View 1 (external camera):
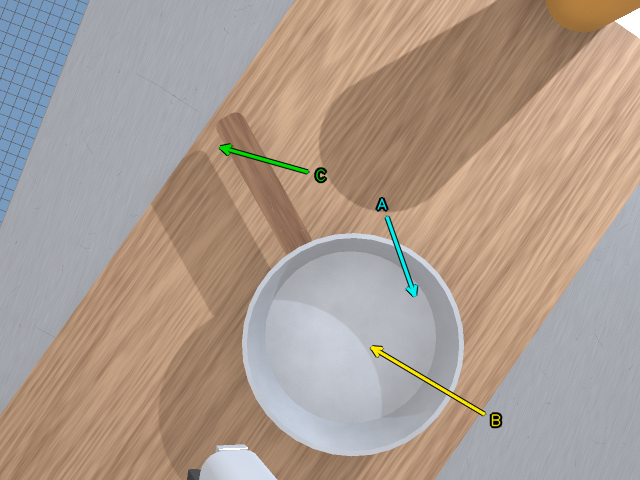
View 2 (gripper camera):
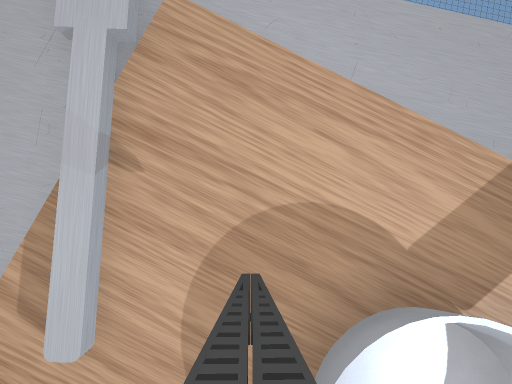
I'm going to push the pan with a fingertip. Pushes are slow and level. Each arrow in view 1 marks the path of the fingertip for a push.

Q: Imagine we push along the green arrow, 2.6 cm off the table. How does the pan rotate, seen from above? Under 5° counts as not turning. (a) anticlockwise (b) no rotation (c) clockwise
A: a
